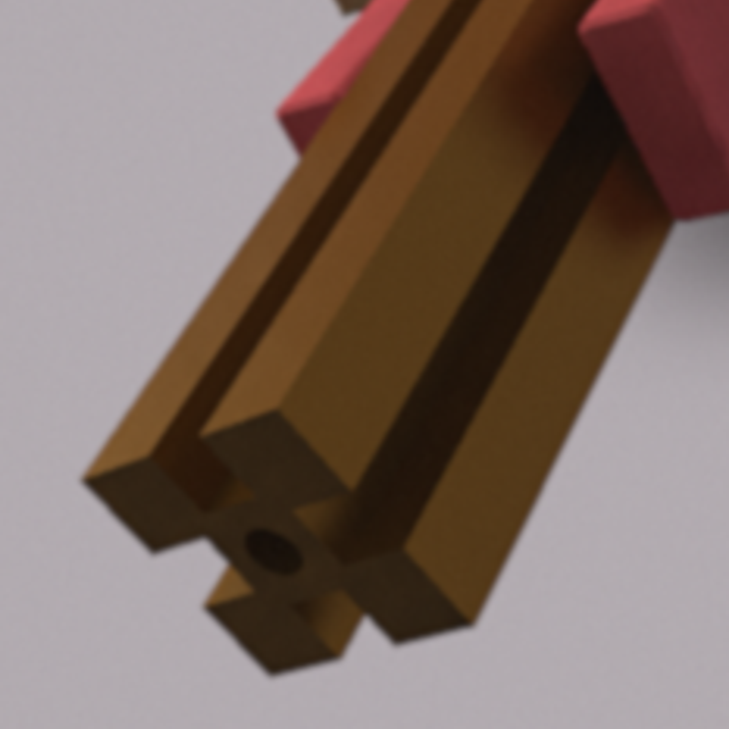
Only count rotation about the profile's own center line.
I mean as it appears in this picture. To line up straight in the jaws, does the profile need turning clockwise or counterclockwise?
Clockwise
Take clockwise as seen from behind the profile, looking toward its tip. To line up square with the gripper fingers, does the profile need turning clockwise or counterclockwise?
Counterclockwise
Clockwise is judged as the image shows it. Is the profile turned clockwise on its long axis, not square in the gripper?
No
